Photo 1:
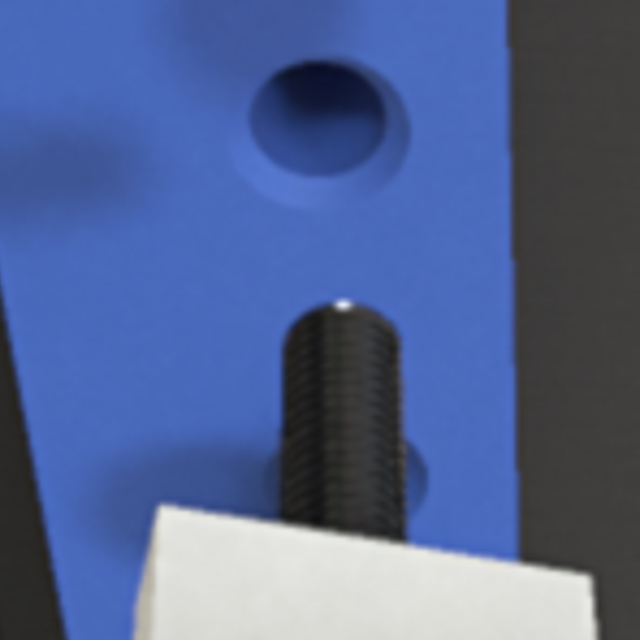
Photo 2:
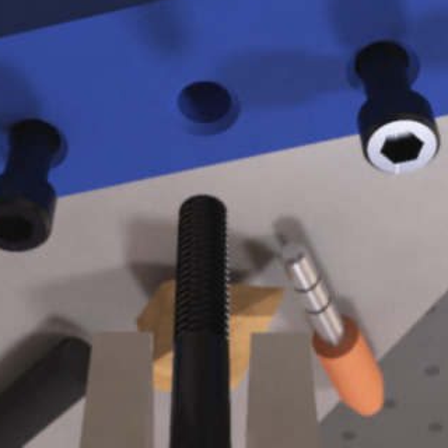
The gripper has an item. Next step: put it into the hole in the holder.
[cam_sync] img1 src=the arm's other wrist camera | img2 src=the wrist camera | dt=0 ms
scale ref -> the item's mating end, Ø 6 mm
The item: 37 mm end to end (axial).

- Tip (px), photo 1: x=341, y=347
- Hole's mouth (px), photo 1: x=318, y=133
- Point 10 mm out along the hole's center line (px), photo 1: x=317, y=249
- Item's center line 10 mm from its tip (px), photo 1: x=342, y=485
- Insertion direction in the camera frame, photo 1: [-0.02, -0.74, 0.68]
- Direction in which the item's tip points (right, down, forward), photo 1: [-0.02, -0.74, 0.68]
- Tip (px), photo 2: x=203, y=211
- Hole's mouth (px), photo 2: x=204, y=108
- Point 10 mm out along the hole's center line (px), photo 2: x=203, y=160
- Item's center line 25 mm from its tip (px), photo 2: x=200, y=403
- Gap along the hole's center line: 1.74 cm
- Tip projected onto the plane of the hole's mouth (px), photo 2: x=204, y=115
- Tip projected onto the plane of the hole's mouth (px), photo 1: x=340, y=137
